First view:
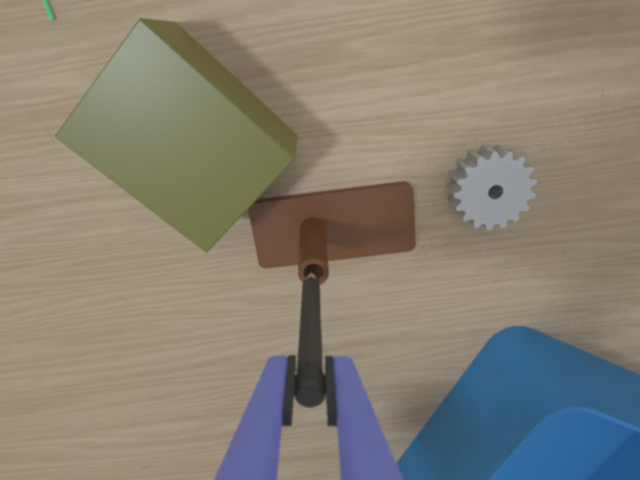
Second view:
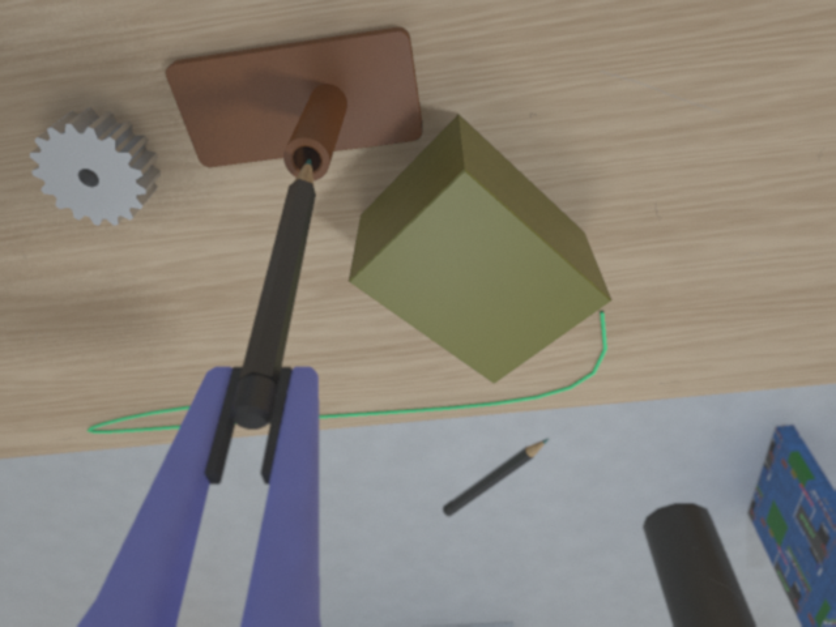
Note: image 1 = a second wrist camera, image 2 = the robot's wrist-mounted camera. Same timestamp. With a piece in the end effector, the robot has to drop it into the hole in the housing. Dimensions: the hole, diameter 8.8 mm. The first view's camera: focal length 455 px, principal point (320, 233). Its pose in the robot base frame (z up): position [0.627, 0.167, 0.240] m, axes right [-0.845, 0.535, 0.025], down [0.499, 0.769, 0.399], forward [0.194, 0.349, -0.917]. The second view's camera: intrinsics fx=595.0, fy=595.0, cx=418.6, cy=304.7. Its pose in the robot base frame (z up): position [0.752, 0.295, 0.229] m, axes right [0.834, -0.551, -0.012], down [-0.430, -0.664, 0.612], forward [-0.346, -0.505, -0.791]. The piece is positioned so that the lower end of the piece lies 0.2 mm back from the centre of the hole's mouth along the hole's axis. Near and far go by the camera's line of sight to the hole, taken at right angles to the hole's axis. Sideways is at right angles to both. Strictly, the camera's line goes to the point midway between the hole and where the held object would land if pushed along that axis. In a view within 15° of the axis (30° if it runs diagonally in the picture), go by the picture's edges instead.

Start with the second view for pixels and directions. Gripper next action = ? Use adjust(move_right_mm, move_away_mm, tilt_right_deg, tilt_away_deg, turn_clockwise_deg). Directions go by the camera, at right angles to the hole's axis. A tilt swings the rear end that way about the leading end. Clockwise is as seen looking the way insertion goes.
adjust(-0.8, 0.4, -4, -8, 0)

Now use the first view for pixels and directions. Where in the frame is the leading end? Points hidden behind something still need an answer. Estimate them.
(311, 273)

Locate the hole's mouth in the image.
(313, 273)

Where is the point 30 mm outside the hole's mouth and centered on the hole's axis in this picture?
(314, 309)

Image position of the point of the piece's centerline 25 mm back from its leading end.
(311, 294)

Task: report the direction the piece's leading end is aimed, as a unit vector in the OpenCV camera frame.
[-0.02, -0.25, 0.97]

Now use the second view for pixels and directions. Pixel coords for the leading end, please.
(309, 160)

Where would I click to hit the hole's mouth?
(306, 160)

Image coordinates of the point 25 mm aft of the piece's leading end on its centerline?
(297, 210)

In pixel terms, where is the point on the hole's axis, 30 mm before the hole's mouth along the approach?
(288, 207)

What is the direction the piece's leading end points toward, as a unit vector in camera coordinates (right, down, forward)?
[0.00, -0.73, 0.69]

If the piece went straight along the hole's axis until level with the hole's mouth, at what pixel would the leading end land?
(309, 160)

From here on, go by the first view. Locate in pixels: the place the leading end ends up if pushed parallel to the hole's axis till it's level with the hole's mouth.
(311, 272)

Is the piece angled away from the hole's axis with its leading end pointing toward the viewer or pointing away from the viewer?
Away

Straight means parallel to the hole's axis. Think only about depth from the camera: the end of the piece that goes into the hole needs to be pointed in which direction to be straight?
Toward the camera
